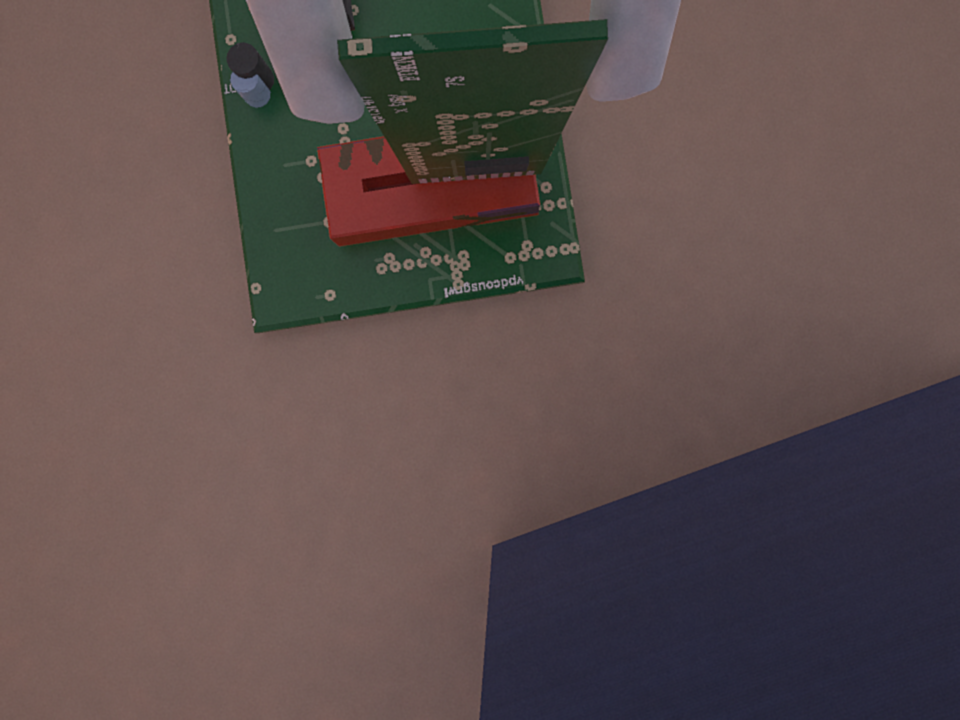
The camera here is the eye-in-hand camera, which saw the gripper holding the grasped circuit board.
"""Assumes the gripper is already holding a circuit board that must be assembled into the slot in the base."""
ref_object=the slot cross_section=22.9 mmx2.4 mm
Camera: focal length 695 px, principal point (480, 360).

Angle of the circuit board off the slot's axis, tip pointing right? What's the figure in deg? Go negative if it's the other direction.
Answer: 0
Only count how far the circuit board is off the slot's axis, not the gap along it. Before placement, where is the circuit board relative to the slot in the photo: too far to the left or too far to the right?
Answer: It's too far to the right.
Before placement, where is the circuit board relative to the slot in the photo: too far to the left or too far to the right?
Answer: It's too far to the right.
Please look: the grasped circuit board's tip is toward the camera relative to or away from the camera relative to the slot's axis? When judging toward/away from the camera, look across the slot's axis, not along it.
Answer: Toward
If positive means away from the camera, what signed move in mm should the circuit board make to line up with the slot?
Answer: +2.2 mm
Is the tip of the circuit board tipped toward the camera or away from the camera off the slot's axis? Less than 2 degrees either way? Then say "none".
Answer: Away
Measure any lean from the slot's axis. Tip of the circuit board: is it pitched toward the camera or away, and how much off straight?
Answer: Away, 8°
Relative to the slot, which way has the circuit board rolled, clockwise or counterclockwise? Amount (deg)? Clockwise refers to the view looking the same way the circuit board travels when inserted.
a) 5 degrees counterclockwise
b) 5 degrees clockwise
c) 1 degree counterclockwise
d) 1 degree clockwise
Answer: b
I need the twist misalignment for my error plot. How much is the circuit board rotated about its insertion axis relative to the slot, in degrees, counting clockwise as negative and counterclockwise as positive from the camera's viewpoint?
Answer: -5°
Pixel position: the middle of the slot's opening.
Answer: (427, 175)
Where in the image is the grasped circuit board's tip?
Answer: (476, 174)
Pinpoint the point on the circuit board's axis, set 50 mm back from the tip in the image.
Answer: (473, 85)
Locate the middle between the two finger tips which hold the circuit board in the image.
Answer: (474, 90)
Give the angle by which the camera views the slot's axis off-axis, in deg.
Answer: 18 degrees
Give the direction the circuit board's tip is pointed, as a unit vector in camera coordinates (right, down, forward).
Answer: [0.00, -0.09, 1.00]
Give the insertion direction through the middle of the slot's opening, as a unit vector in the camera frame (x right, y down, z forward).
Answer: [0.03, 0.04, 1.00]
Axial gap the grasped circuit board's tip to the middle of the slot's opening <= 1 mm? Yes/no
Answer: Yes
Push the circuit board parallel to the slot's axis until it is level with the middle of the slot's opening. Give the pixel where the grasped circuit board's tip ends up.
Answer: (476, 175)
